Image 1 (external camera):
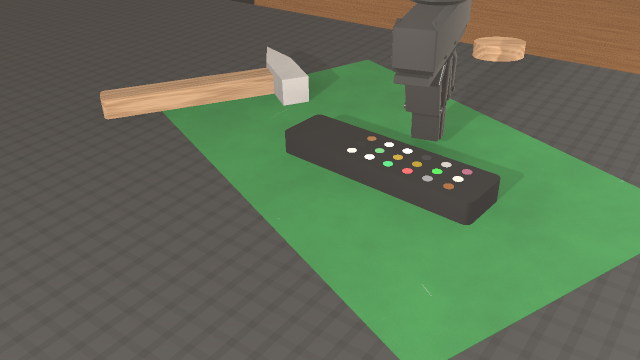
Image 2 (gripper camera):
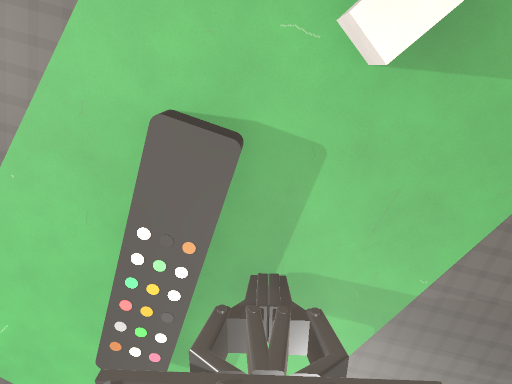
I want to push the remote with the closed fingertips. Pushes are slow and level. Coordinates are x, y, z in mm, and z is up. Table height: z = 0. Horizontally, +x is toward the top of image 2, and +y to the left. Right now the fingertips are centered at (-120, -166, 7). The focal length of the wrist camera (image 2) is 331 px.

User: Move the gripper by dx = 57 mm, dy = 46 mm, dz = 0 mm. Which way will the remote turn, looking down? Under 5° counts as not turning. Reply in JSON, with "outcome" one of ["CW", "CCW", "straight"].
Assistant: {"outcome": "CCW"}

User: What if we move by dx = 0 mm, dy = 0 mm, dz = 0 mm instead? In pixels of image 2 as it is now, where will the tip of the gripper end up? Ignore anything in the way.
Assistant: (267, 290)

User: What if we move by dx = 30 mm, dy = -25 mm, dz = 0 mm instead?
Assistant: (315, 245)
